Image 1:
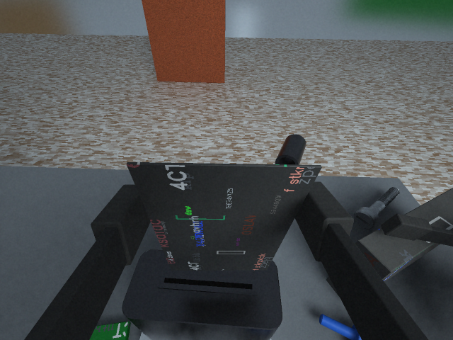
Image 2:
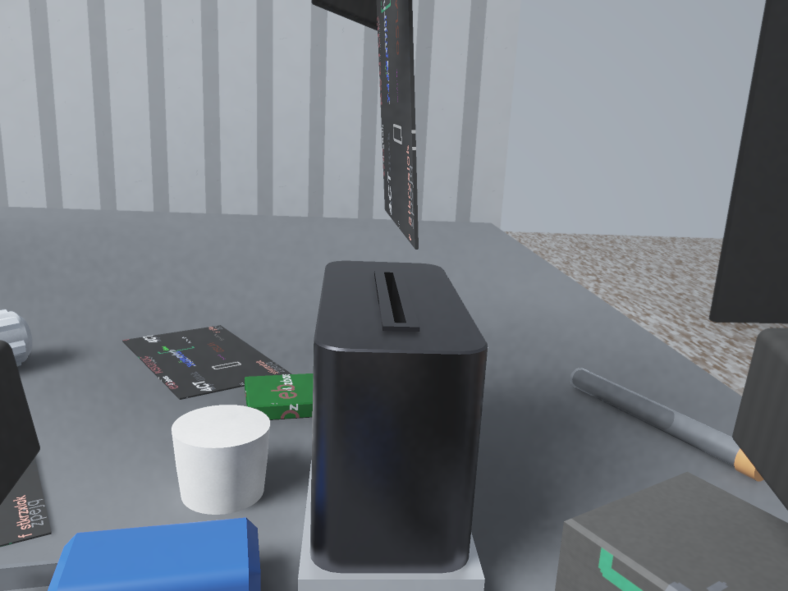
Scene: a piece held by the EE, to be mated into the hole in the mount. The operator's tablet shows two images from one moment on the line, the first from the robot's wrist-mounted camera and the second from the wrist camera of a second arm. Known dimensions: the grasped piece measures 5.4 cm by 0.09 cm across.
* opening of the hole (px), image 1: (207, 283)
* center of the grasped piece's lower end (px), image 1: (219, 269)
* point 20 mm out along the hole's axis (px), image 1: (206, 269)
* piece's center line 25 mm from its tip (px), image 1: (220, 252)
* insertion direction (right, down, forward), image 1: [-0.01, 0.74, 0.67]
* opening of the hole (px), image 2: (393, 294)
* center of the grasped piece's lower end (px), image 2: (399, 227)
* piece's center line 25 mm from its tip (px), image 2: (396, 134)
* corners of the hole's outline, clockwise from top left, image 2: (383, 272), (393, 272), (406, 323), (394, 322)
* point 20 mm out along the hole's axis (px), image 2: (397, 227)
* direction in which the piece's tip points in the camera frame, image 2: [0.04, 0.95, 0.30]
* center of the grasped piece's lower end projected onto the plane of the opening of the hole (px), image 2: (395, 301)
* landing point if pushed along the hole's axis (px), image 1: (219, 284)
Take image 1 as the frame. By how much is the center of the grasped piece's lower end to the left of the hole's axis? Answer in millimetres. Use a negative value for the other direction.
-7.5
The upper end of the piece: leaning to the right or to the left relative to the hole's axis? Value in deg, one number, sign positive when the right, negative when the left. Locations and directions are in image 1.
+1
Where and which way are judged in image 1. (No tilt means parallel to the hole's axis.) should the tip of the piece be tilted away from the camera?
no
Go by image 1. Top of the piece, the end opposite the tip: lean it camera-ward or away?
Away
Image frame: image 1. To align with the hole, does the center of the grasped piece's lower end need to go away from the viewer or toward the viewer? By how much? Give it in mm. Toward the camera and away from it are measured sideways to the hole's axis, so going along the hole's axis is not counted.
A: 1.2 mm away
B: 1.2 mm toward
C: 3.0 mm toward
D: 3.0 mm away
A
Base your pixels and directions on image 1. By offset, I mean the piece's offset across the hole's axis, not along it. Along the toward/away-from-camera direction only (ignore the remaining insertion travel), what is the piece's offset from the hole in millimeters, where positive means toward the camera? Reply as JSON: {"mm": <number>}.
{"mm": 1.2}
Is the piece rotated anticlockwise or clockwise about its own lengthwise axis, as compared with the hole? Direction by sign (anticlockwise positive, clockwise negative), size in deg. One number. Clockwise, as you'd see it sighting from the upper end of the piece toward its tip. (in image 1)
+5
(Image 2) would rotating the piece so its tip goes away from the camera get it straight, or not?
no
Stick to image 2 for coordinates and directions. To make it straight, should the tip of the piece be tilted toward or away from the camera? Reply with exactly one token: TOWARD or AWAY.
TOWARD
